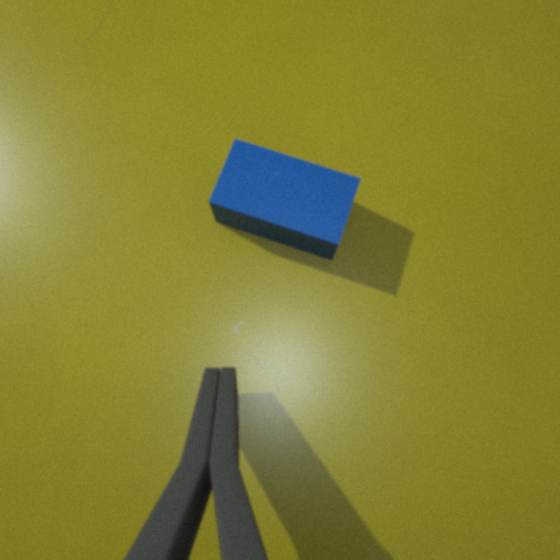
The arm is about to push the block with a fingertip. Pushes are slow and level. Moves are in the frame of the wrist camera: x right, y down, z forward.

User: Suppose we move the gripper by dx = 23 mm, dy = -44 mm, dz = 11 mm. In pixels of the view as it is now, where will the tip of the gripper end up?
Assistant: (302, 228)

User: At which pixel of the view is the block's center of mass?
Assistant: (284, 201)

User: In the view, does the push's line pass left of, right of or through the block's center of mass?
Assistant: Right of it

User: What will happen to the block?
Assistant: It slides, and turns counterclockwise by about 20° (seen from above).
